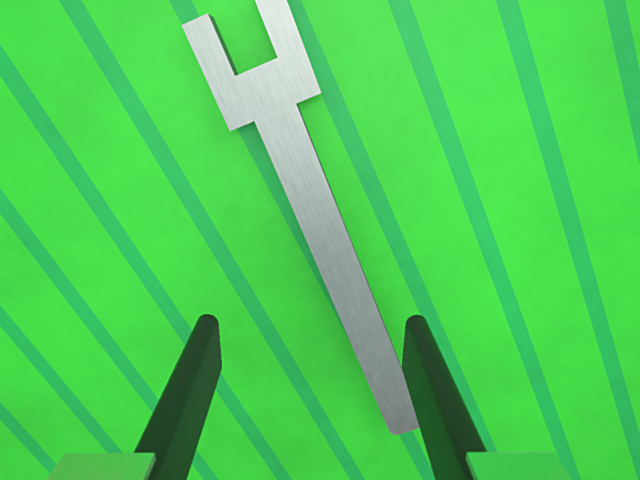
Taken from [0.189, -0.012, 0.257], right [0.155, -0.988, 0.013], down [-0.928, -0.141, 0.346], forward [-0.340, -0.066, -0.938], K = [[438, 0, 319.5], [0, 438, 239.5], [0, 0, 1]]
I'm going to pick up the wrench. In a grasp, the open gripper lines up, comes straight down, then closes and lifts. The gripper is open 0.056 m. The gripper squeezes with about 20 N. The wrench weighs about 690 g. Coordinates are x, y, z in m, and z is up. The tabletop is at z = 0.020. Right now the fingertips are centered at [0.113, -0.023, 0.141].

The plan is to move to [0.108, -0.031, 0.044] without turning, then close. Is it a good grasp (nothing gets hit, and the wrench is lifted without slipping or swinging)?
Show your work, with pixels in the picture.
Open fingertips: [272, 247] and [379, 248]
Their height above the table: 0.024 m
Way in: clear.
Between the pads: nothing. They close 0.011 m short of it.
Answer: No
